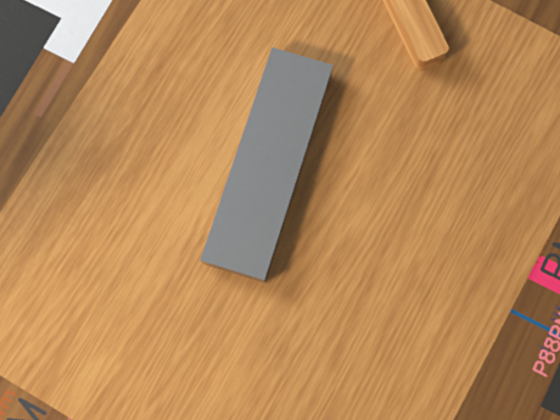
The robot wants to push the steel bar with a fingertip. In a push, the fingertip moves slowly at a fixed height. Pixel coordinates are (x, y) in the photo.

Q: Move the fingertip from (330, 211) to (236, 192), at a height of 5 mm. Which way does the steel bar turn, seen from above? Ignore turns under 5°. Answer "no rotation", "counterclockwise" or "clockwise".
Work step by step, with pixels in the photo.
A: In the photo, it goes mostly left.
The center of mass is at (268, 163).
The push's line passes below the center of mass.
Pushing left, below the center of mass, turns it clockwise.
Answer: clockwise
